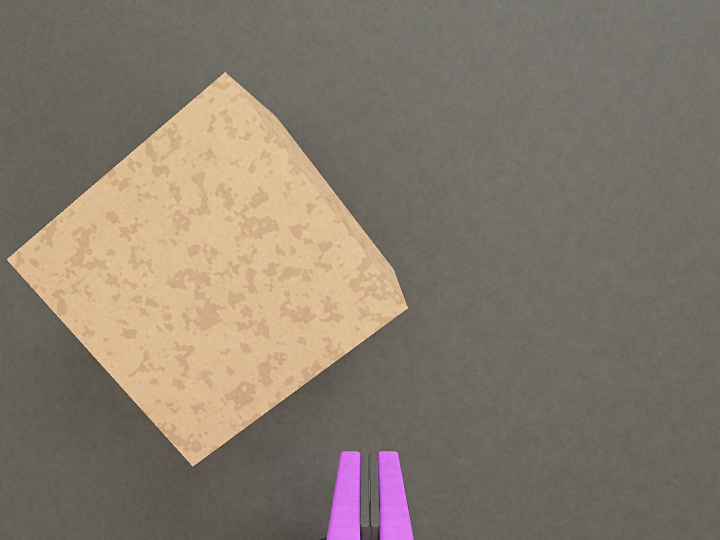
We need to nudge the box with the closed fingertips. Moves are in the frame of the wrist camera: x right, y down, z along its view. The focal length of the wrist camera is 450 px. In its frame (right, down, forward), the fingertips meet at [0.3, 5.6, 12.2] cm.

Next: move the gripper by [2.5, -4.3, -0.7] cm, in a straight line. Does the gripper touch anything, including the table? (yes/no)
no

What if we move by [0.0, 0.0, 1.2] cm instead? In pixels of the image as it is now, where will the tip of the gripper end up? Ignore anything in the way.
[368, 456]

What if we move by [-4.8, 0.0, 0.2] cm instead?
[196, 472]
